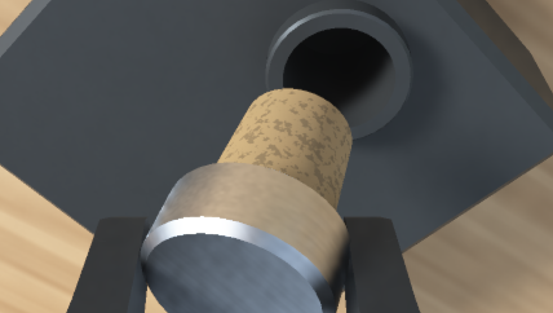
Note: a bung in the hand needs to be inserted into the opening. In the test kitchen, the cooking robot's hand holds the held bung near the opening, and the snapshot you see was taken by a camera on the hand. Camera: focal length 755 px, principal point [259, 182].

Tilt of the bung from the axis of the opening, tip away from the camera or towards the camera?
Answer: Towards

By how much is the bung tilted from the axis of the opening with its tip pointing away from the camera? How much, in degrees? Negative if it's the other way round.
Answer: -9.7

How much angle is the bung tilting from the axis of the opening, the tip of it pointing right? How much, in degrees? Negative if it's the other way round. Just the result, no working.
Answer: 13.6

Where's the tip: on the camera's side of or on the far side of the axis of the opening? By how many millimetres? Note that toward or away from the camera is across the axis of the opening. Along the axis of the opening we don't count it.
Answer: 1 mm to the far side

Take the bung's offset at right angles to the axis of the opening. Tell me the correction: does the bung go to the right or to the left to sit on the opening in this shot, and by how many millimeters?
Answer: To the right, 5 millimeters

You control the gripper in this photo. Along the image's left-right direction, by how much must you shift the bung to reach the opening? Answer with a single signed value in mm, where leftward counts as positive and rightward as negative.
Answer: -5 mm

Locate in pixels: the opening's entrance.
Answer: [338, 80]

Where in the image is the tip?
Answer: [297, 133]

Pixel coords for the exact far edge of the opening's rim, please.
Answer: [338, 129]

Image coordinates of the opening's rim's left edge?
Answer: [282, 81]

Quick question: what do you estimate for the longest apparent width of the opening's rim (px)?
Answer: 113

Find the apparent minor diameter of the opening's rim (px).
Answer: 100

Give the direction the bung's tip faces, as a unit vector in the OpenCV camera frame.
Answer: [0.29, -0.68, 0.68]

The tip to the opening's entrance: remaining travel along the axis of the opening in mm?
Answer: 13 mm

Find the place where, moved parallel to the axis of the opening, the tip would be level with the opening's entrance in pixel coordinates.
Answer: [299, 84]
